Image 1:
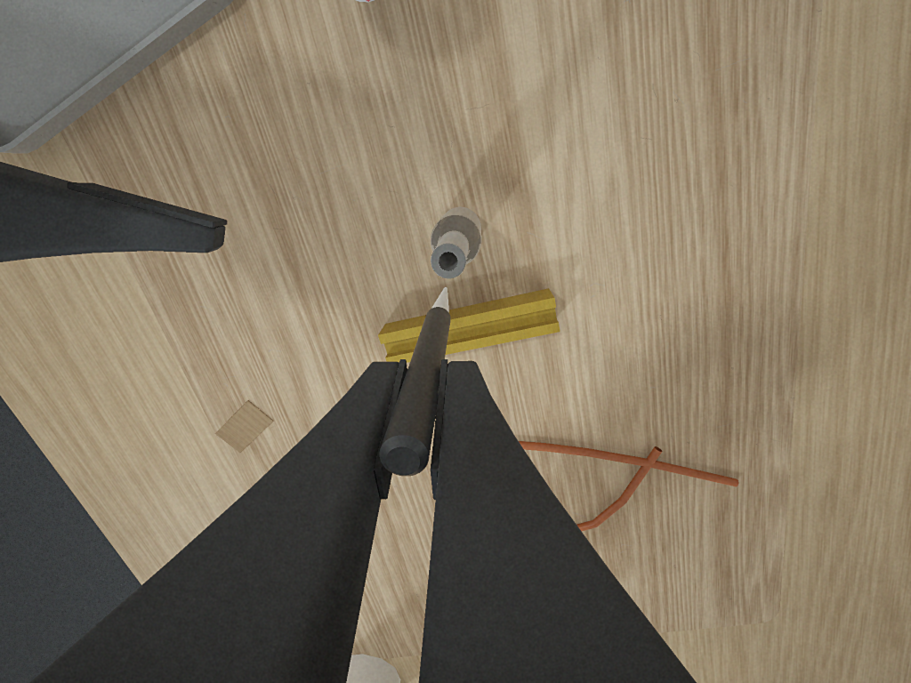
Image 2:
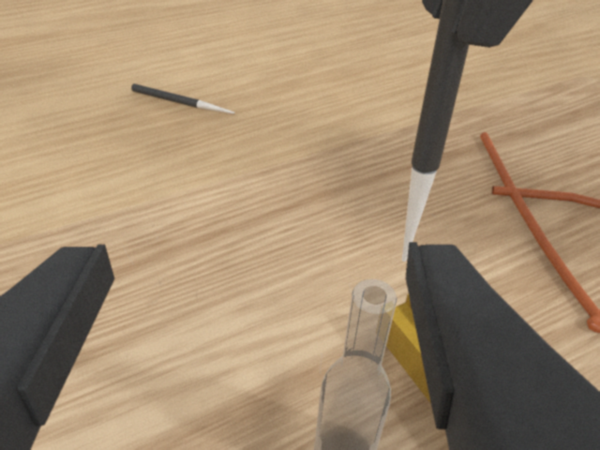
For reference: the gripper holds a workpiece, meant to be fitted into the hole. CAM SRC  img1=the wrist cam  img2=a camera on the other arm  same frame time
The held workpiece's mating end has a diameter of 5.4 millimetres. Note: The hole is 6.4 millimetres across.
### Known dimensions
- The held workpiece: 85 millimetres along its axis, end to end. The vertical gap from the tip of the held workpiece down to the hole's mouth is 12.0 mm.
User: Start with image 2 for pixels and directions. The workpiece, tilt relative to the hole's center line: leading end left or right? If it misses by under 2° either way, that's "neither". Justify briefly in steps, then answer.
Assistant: Leading end at (404, 260)
50 mm back along its center line: (444, 78)
If it were straight, that would be at (446, 80)
The difference has a component of 2.5 px left
At about 5.34 px/mm, that's 2.5 / 5.34 = 0.5 mm
Its rear end leans asin(0.5 / 50) = 1° that way, so its leading end points right
=> neither

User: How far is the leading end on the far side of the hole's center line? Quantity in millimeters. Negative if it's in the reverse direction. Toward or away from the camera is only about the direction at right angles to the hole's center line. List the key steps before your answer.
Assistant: Leading end at (404, 260), hole at (374, 295)
Gap along the axis ≈ 12.0 mm
Pushed straight in, it lands at (396, 290)
Its miss has a component of 9.2 px away from the camera
Scale that way ≈ 2.83 px/mm
Offset = 9.2 / 2.83 = 3.3 mm
=> 3.3
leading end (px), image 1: (445, 288)
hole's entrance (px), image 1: (448, 261)
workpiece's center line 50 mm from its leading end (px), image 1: (430, 350)
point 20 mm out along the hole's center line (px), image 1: (443, 274)
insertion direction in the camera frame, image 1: [0.05, -0.37, 0.93]
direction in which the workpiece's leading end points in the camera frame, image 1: [0.04, -0.37, 0.93]
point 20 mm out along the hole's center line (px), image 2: (385, 241)
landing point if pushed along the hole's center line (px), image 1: (448, 280)

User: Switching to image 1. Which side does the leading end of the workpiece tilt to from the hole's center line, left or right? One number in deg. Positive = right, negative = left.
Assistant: -1

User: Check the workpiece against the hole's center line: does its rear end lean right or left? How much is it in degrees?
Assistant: right, 1°
